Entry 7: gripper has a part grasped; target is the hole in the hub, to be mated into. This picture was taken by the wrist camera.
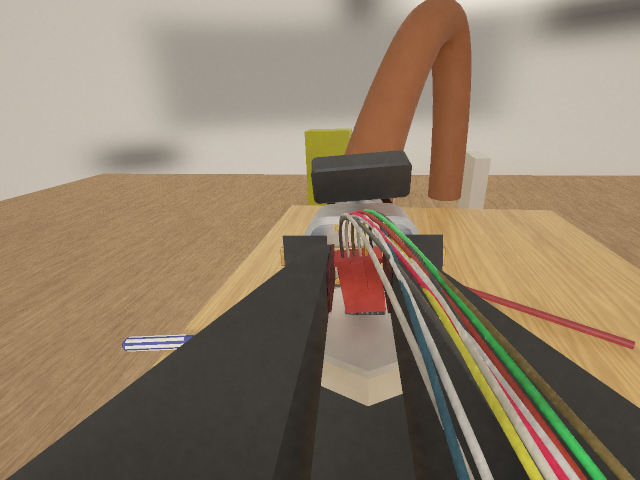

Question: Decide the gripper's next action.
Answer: Tilt the part's tail end 7° right, pivoting on its tip. Shift the part 2.3 mm away from the camera. Then push it straight in.
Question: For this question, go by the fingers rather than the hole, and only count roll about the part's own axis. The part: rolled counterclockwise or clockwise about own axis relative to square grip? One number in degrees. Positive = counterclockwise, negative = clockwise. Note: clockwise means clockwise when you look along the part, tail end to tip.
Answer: -1
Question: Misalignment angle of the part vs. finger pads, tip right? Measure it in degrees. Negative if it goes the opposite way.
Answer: 7
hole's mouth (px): x=364, y=308
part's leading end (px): x=365, y=306
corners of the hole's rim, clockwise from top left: x=345, y=301, x=384, y=302, x=385, y=315, x=344, y=314
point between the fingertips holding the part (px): x=358, y=261
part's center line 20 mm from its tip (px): x=359, y=265
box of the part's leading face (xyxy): [345, 299, 386, 313]
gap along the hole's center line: 3.2 mm
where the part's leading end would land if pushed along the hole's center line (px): x=365, y=312
